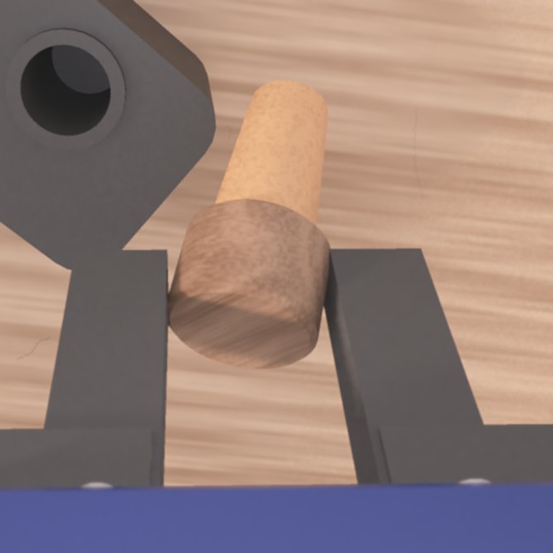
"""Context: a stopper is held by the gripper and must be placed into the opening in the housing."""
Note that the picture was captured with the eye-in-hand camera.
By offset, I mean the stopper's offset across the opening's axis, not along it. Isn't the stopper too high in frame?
No

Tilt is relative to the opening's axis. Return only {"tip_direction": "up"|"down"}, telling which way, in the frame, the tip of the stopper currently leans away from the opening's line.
{"tip_direction": "up"}

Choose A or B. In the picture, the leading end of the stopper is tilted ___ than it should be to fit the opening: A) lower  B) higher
B

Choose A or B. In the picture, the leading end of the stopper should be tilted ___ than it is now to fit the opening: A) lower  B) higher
A

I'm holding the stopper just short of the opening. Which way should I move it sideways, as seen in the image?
Left.

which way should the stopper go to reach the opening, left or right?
left

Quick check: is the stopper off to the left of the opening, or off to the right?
It's off to the right.

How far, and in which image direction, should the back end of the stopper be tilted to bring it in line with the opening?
14° to the right

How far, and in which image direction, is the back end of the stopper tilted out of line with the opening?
14° to the left

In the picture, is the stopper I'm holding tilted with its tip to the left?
No
